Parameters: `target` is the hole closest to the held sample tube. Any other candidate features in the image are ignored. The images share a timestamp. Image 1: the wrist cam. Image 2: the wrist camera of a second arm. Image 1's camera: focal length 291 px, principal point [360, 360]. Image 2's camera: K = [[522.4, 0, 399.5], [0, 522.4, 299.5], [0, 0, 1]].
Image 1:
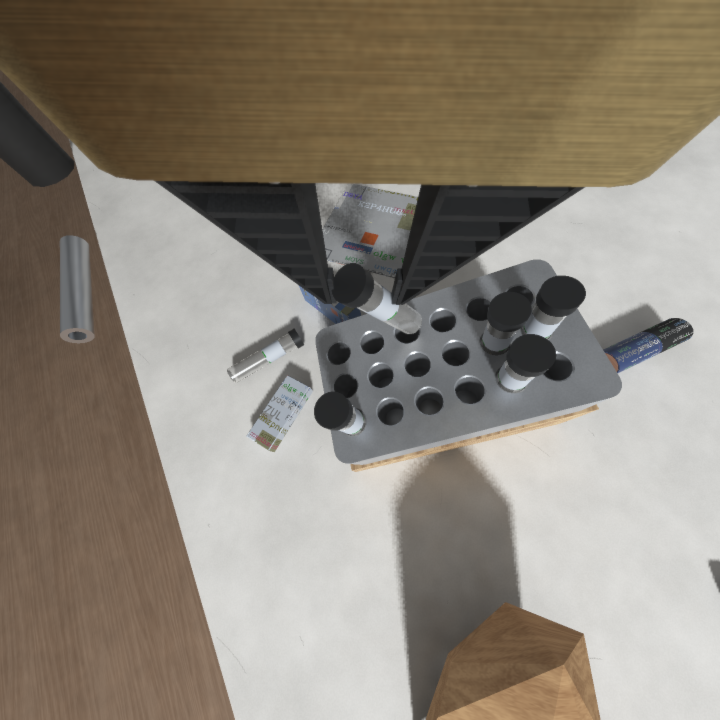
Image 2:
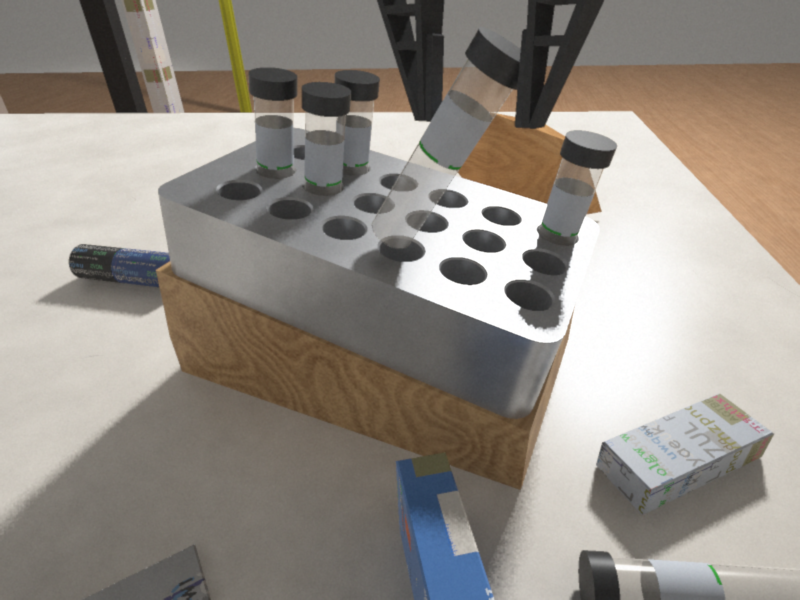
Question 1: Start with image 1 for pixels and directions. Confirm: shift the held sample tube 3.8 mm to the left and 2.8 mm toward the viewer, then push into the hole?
No. Swing the held sample tube's rear end 20° to the right and 8° away from the viewer, pivoting on its leading end. Then make that move, and slide it straight in.
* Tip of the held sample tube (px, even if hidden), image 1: [411, 322]
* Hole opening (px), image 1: [406, 331]
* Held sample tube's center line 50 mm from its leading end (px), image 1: [370, 297]
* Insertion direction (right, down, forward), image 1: [0.24, 0.34, 0.91]
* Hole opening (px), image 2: [401, 248]
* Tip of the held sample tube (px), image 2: [389, 234]
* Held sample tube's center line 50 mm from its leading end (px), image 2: [469, 107]
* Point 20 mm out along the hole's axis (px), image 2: [409, 196]
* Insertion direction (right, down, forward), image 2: [-0.12, 0.78, 0.61]
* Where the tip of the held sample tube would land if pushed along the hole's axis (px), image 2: [388, 247]
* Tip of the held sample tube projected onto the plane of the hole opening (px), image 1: [411, 326]
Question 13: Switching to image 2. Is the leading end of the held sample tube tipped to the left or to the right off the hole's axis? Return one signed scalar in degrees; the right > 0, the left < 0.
-21
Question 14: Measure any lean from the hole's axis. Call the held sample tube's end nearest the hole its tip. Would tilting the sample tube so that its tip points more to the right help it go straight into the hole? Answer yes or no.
yes
